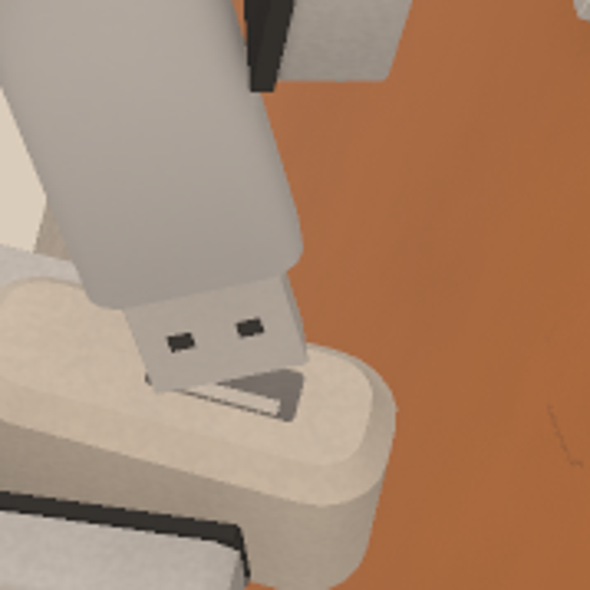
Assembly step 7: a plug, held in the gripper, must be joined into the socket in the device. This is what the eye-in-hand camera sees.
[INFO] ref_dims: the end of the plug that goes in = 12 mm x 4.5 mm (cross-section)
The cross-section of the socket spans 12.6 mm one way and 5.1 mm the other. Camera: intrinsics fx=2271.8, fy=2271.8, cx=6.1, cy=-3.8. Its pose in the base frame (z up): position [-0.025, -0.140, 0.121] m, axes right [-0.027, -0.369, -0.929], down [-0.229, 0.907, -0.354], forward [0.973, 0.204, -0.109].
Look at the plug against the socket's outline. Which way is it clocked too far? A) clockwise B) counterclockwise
B
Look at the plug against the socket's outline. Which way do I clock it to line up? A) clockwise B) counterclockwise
A
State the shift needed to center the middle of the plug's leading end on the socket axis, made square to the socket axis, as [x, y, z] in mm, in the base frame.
[4.6, -3.1, 0.2]
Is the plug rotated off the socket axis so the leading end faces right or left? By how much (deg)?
Right, 18°
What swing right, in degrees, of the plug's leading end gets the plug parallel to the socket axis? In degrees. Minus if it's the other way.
-18
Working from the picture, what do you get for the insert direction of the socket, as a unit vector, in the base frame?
[0.54, 0.78, -0.31]
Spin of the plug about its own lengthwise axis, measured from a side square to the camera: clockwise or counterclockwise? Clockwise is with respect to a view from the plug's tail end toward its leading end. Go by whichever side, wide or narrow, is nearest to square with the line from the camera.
Clockwise
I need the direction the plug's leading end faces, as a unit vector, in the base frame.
[0.45, 0.68, -0.59]
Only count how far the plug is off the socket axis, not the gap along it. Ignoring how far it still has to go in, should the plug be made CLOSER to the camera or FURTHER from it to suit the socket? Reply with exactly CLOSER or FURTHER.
FURTHER
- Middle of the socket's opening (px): (224, 378)
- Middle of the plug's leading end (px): (229, 358)
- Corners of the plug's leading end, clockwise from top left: (151, 351), (302, 320), (309, 365), (156, 397)
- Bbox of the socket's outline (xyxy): [142, 334, 306, 423]
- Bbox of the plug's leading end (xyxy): [151, 320, 309, 397]
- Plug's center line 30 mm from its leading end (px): (132, 89)
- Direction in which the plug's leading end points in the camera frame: [0.28, 0.72, 0.64]
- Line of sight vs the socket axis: 35°
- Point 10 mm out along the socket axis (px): (235, 305)
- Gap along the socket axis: 10.6 mm
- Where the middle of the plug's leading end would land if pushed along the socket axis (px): (218, 434)
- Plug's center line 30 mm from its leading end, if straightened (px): (266, 100)
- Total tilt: 18°
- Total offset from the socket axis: 5.5 mm
